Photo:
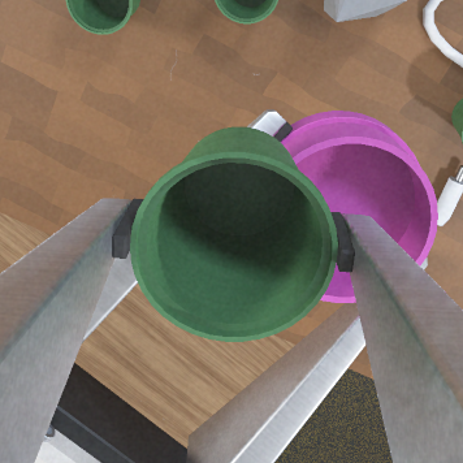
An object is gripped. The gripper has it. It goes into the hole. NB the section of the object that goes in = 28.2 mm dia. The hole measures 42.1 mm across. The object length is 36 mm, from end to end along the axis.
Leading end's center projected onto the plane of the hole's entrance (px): [240, 178]
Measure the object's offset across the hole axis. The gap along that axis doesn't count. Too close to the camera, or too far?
Too close.
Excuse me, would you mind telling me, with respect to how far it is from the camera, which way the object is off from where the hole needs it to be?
Too near the camera
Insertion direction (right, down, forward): [-0.04, -0.26, 0.97]
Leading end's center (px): [239, 183]
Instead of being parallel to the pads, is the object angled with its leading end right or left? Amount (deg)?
0°
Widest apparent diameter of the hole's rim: 165 px
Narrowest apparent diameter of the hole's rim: 151 px
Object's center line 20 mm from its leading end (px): [237, 216]
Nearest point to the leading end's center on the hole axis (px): [352, 230]
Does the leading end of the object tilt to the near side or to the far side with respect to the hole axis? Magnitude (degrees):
0°
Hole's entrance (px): [349, 223]
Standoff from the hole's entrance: 4.2 mm
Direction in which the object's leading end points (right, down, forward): [-0.04, -0.26, 0.97]
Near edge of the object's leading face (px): [226, 127]
